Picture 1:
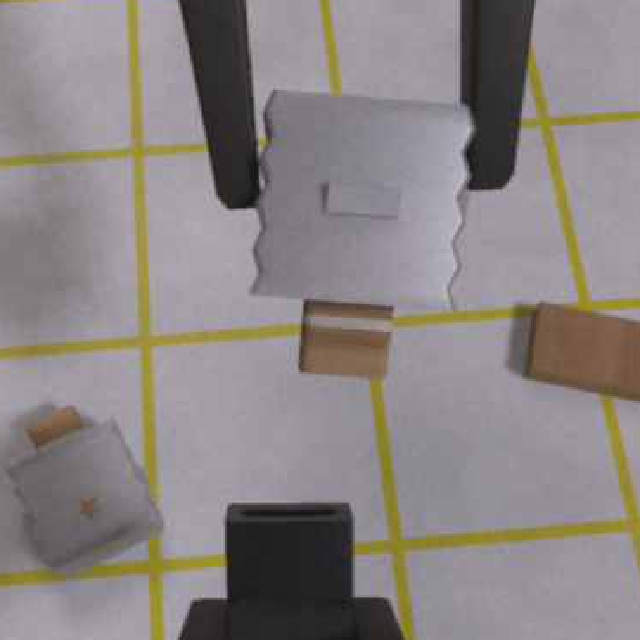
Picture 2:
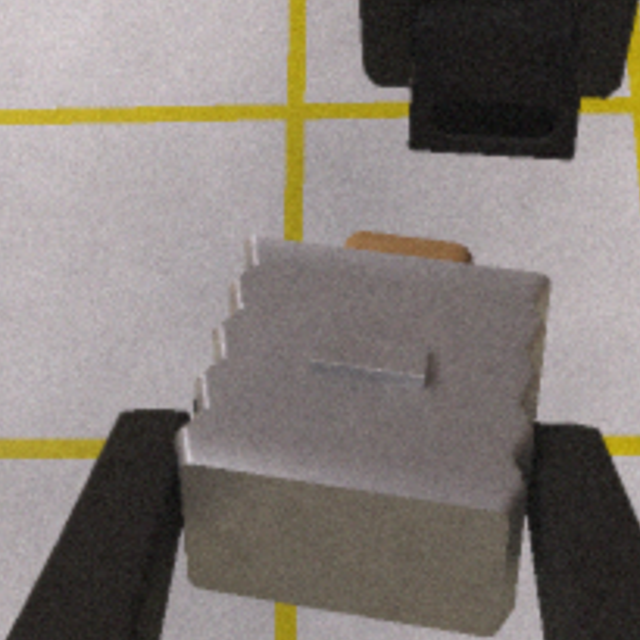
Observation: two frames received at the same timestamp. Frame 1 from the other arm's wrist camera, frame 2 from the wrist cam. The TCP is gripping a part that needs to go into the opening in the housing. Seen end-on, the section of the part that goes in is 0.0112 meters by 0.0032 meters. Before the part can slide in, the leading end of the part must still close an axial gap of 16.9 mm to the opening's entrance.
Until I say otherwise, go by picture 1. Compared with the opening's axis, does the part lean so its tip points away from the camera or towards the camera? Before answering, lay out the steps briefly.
If it were straight, the part would be seen about 82° from end-on
It's seen about 85° from end-on
Its rear end leans 85 - 82 = 3° away from the camera, so its tip points towards the camera
Final answer: Towards
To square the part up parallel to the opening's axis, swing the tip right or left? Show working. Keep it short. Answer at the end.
Tip at (342, 375)
30 mm back along its center line: (364, 130)
If it were straight, that would be at (340, 128)
The difference has a component of 23.9 px right
At about 8.29 px/mm, that's 23.9 / 8.29 = 2.9 mm
Its rear end leans asin(2.9 / 30) = 6° that way, so its tip points left
Final answer: Right
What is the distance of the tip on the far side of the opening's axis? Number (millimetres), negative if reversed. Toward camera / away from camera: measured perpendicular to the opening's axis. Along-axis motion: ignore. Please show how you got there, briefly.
Picture 1: tip at (342, 375), opening at (288, 511)
Picture 2: tip at (409, 250), opening at (493, 122)
Let g be the gap along the axis, d the offset away from picture 1's camera, and s the offset to the right in picture 1
s ≈ 6.8 mm
In picture 1 it looks 16.9 mm out along the axis: 0.96 g + 0.29 d - 0.01 s = 16.9
In picture 2 it looks 11.1 mm out along the axis: 0.56 g + 0.83 d - 0.07 s = 11.1
Solving: g = 16.9 mm, d = 2.5 mm
Final answer: 2.5
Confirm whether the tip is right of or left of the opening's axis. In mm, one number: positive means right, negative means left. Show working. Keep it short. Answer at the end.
Tip at (342, 375), opening at (288, 511)
Gap along the axis ≈ 16.9 mm
Pushed straight in, it lands at (342, 505)
Its miss has a component of 53.9 px right
Scale that way ≈ 7.88 px/mm
Offset = 53.9 / 7.88 = 6.8 mm
Final answer: 6.8
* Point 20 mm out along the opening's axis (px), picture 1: (286, 353)
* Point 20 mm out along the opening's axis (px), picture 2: (492, 255)
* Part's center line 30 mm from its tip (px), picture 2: (347, 524)
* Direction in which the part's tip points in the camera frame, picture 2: [0.20, -0.56, 0.80]
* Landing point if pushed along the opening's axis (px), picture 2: (418, 139)
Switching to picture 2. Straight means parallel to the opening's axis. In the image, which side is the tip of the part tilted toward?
Right
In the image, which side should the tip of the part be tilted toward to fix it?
Left
